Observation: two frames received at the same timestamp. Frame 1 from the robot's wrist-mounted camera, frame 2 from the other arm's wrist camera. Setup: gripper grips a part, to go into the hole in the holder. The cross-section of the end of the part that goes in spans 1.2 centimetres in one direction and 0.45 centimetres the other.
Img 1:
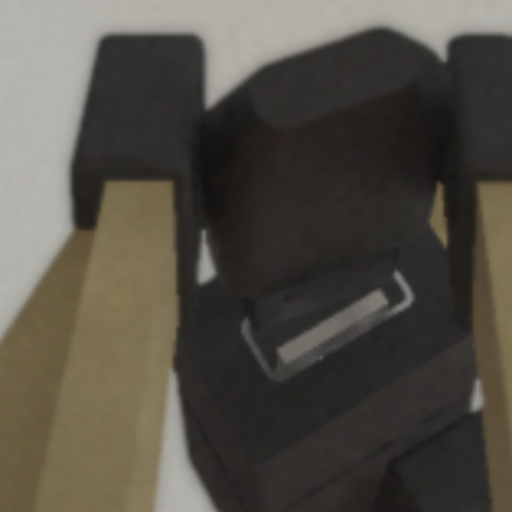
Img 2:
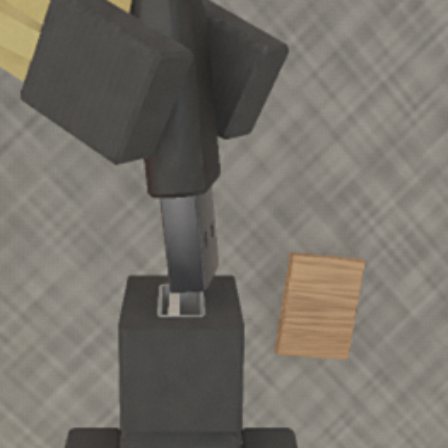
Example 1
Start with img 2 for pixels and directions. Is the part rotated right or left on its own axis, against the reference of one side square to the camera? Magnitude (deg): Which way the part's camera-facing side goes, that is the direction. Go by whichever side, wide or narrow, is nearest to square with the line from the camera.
11 deg left

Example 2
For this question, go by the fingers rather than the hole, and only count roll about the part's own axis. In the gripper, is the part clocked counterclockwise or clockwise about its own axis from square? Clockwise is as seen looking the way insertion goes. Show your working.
Across its tip, its midline runs from (178, 280) to (213, 278)
Square in the fingers, that would run from (180, 278) to (211, 280)
So it's rolled about 21° counterclockwise
Final answer: counterclockwise

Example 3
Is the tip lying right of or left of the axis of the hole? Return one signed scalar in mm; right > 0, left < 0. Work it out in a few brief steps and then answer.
Tip at (195, 279), hole at (181, 299)
Gap along the axis ≈ 2.7 mm
Pushed straight in, it lands at (195, 299)
Its miss has a component of 14.5 px right
Scale that way ≈ 7.84 px/mm
Offset = 14.5 / 7.84 = 1.8 mm
Final answer: 1.8

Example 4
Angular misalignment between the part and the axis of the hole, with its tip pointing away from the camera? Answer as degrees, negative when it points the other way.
-2

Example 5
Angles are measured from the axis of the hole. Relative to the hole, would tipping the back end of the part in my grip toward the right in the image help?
Yes

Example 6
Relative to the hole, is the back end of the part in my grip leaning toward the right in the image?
No

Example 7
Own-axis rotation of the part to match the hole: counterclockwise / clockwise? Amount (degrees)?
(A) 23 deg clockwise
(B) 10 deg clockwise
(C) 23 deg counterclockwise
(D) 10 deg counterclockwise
D

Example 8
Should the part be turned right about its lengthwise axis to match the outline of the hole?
yes

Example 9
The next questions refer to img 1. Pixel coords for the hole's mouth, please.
(327, 312)

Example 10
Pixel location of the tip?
(314, 279)

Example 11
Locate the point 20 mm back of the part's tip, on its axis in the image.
(322, 186)

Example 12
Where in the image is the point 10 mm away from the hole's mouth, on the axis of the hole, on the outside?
(328, 258)

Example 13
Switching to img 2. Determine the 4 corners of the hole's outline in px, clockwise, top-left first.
(162, 285), (199, 285), (201, 315), (160, 315)

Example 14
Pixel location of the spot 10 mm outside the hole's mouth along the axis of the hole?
(181, 223)

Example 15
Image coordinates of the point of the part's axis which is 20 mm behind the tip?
(179, 121)

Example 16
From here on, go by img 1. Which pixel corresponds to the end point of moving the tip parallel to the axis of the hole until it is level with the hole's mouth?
(314, 293)
